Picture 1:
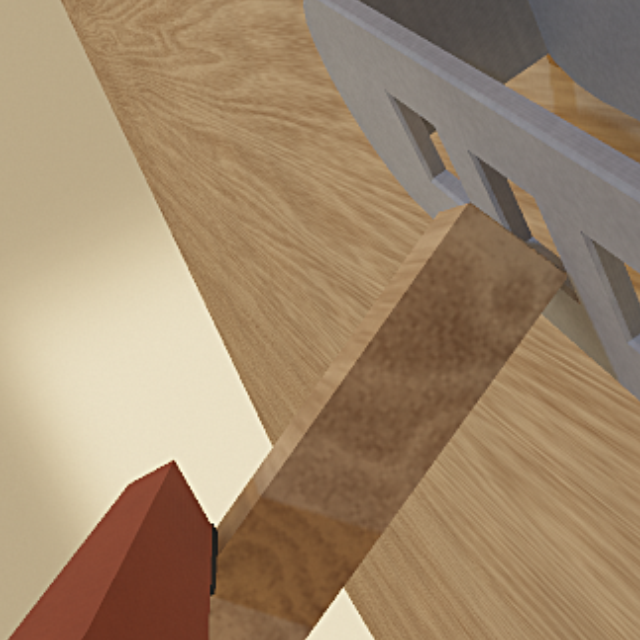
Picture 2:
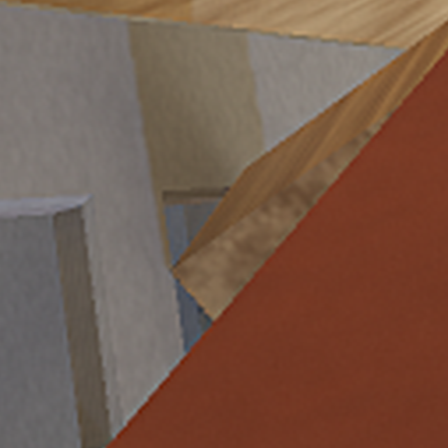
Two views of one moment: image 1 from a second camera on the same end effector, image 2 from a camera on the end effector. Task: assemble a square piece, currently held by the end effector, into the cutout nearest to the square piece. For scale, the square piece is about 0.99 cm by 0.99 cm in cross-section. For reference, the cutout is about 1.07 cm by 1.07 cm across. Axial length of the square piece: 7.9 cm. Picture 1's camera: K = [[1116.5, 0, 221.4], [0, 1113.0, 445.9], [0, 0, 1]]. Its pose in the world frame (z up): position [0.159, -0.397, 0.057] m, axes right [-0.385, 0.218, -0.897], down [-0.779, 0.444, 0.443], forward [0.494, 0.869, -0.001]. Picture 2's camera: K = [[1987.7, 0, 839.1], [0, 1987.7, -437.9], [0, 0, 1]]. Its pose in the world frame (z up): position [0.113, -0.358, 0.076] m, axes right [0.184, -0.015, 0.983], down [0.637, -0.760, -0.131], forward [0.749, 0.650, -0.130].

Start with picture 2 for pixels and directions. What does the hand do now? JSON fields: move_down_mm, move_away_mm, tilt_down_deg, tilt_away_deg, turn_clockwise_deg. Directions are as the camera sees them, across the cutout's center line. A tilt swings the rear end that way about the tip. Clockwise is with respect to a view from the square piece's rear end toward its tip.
{"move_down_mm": 0.0, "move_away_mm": 0.0, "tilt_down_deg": 17, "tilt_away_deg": 12, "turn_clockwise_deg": 28}
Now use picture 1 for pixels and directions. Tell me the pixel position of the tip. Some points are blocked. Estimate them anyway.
[501, 240]
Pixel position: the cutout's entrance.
[523, 226]
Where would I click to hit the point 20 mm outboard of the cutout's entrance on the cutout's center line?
[321, 362]
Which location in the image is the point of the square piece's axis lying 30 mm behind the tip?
[292, 534]
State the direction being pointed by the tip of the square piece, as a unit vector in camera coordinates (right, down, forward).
[0.57, -0.82, -0.09]
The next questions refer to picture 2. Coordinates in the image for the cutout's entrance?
[231, 300]
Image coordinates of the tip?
[268, 290]
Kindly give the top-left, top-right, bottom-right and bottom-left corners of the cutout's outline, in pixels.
[166, 198], [259, 192], [291, 395], [198, 423]
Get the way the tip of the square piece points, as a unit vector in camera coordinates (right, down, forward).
[-0.78, 0.59, 0.19]
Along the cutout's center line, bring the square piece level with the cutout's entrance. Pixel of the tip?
[231, 300]
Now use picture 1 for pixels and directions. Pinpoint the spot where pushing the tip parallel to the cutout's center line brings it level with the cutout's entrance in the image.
[523, 226]
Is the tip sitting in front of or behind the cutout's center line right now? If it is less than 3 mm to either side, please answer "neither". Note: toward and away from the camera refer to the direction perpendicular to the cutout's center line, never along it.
neither
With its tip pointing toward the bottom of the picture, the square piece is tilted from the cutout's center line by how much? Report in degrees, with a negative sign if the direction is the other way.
-21
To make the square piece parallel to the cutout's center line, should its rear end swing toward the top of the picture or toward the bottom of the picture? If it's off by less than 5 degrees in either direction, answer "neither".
up
